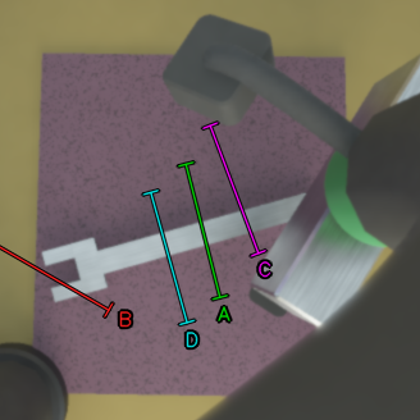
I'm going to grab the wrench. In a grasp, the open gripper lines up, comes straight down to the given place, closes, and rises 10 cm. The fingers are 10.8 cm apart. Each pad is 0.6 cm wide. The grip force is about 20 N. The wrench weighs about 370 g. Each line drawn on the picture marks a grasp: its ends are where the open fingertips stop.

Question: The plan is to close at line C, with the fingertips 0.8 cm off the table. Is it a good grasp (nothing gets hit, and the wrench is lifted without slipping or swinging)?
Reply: No
